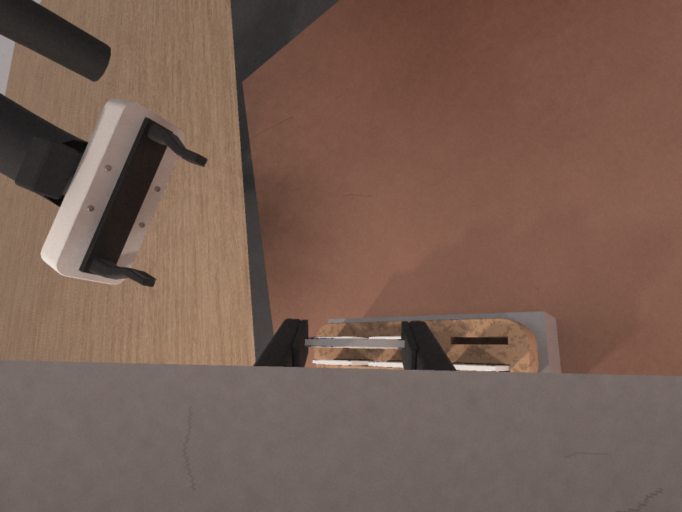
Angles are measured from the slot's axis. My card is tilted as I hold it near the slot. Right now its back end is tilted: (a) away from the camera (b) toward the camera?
b

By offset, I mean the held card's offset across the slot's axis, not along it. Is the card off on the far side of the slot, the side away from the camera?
Yes

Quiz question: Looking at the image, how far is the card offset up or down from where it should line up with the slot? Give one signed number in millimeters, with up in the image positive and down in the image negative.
-6 mm

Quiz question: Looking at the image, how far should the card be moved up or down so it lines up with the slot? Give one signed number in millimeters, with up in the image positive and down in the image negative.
+6 mm

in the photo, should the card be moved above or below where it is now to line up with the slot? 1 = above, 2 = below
1
